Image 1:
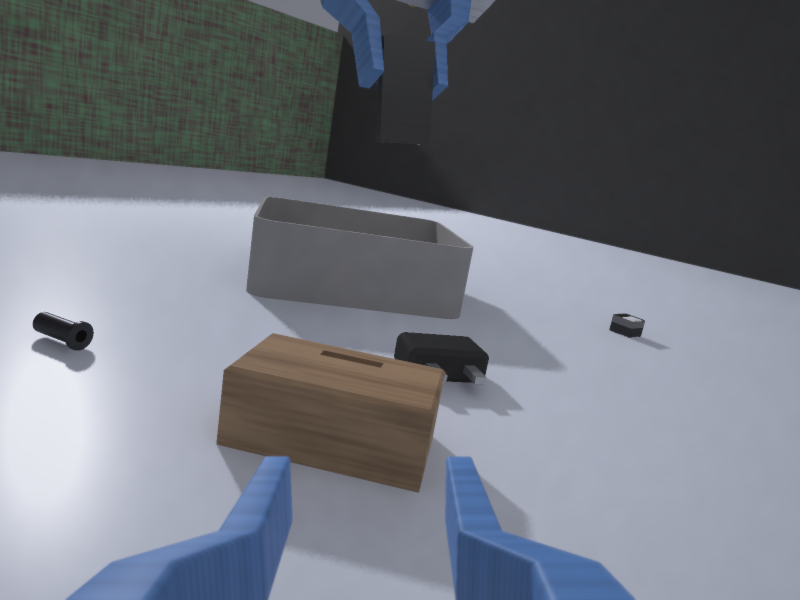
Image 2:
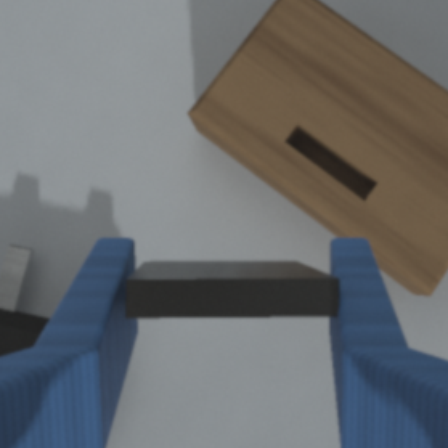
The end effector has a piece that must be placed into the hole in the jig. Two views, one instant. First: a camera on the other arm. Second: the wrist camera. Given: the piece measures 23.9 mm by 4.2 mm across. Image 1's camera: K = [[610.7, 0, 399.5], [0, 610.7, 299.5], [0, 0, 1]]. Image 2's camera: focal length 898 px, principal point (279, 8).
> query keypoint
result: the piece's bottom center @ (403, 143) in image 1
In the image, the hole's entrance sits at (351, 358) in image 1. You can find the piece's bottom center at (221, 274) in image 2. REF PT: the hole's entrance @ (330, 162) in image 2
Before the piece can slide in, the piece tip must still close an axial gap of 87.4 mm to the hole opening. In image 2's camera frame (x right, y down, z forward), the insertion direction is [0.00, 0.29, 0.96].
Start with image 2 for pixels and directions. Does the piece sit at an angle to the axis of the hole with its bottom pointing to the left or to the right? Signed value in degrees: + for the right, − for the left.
-6

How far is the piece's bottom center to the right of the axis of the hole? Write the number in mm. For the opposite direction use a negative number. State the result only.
-22.5

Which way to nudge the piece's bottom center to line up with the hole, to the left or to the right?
Right

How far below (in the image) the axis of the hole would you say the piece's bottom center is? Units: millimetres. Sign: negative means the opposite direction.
28.6

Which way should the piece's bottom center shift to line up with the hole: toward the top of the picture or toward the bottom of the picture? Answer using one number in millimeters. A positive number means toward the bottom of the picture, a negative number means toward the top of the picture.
-28.6

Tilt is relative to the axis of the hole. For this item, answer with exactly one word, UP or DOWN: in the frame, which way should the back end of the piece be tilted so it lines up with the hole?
UP

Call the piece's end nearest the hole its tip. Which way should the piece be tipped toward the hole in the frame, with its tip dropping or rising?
dropping

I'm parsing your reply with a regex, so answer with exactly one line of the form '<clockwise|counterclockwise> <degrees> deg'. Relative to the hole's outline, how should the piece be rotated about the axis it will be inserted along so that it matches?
clockwise 37 deg

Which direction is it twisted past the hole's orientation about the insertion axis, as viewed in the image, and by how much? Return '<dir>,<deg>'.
counterclockwise,37

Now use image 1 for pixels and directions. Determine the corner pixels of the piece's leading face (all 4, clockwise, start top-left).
(375, 141), (380, 142), (429, 144), (425, 144)

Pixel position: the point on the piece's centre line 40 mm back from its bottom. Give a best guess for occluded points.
(407, 43)

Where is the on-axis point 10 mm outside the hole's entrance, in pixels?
(355, 335)

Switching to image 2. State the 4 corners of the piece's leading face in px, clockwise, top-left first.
(144, 261), (296, 261), (296, 288), (143, 289)

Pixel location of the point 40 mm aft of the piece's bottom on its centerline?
(233, 296)

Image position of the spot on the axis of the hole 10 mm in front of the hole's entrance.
(333, 157)

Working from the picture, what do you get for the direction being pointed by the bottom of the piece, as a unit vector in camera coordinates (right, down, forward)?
[-0.10, 0.23, 0.97]

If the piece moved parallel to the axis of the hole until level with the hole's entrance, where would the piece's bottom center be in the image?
(242, 277)

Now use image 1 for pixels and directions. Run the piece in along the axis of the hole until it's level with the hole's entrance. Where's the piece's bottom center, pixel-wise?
(372, 334)

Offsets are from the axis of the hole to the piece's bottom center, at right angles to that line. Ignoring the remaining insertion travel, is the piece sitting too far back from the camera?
Yes.

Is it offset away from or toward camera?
Away
